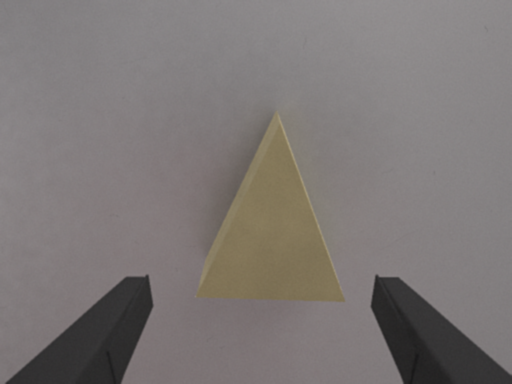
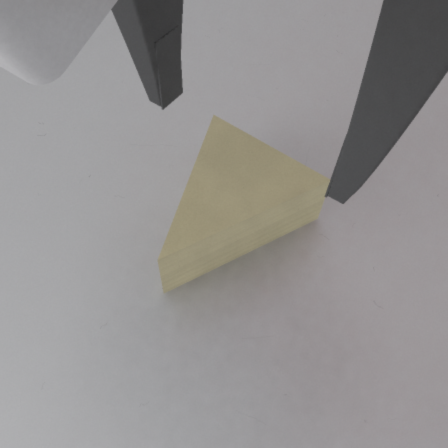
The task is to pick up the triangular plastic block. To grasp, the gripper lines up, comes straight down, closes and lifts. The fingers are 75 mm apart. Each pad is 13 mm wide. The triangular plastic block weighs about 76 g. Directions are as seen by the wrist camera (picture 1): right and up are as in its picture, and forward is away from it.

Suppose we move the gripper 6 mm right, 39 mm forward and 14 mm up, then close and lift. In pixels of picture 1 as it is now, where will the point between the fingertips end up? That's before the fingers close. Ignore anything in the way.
[273, 235]

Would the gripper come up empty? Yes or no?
No

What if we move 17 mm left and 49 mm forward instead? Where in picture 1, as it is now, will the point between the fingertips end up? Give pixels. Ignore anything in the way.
[224, 260]

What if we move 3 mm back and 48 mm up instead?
[261, 147]

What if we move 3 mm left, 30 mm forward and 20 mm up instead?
[252, 223]

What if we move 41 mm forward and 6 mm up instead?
[259, 250]
